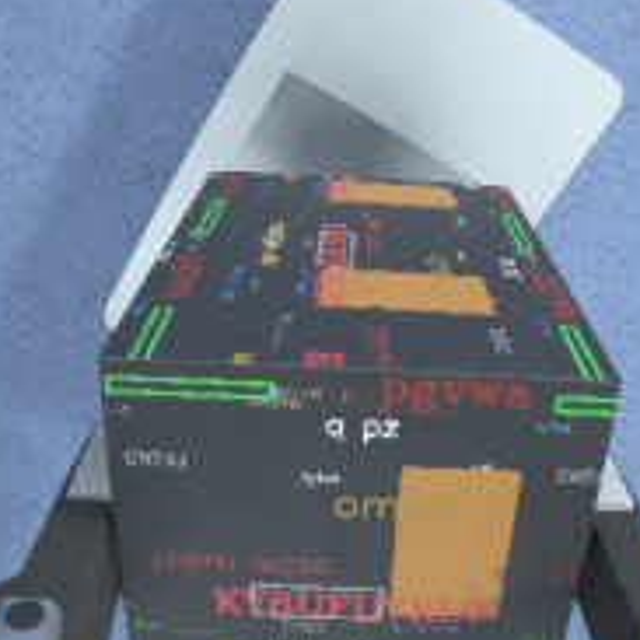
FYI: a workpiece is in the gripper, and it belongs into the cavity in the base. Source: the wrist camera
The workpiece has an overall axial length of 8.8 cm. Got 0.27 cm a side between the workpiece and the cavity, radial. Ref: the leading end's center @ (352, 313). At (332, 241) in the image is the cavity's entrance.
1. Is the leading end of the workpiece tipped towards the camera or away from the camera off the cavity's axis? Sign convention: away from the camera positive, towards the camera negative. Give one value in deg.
1
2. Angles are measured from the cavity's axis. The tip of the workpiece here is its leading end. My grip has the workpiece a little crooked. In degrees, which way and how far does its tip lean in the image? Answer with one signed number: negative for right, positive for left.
-2°
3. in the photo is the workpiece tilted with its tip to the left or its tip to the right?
right
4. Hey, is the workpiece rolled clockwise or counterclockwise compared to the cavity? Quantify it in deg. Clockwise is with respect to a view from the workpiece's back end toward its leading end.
Counterclockwise, 28°
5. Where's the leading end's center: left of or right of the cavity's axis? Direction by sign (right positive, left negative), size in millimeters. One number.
4
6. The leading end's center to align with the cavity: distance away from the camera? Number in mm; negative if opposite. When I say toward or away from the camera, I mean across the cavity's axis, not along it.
-1
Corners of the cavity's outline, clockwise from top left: (287, 68), (507, 201), (373, 395), (162, 285)
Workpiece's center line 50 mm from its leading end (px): (350, 432)
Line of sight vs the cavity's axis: 19°
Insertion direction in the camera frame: [-0.08, -0.48, 0.87]
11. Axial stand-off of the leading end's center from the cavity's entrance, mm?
Can't tell exactly at this size: about 28 to 52 mm. A closer look would settle it.
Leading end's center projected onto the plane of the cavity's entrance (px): (346, 244)
